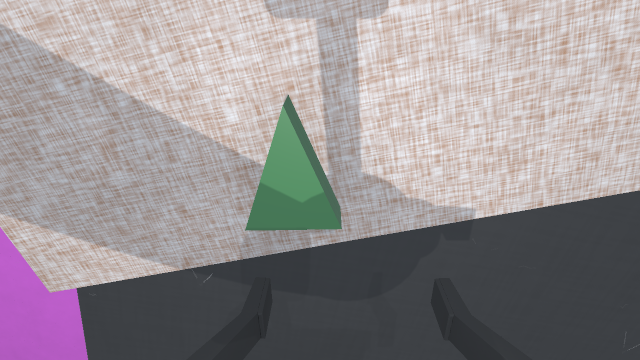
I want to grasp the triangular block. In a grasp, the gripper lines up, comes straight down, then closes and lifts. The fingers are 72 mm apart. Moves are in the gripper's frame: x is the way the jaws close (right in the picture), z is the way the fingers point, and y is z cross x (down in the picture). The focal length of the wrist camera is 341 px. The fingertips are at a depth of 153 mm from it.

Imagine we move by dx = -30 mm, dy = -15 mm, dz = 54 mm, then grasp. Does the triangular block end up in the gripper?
No.

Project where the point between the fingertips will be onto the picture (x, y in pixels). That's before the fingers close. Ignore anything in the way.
(293, 200)

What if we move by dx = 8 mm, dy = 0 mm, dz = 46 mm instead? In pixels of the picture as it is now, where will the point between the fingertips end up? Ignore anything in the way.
(360, 230)

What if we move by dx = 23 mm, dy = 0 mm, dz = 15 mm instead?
(397, 267)

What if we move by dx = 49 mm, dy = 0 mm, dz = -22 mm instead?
(482, 331)
